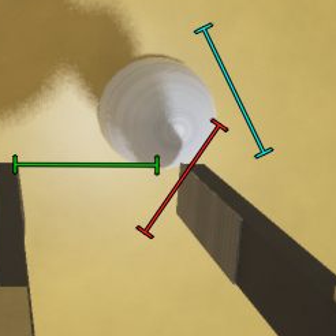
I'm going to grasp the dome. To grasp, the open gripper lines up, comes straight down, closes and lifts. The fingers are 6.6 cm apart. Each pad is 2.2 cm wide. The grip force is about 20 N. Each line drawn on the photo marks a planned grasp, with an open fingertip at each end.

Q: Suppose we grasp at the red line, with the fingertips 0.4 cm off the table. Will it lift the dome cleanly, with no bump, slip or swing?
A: No
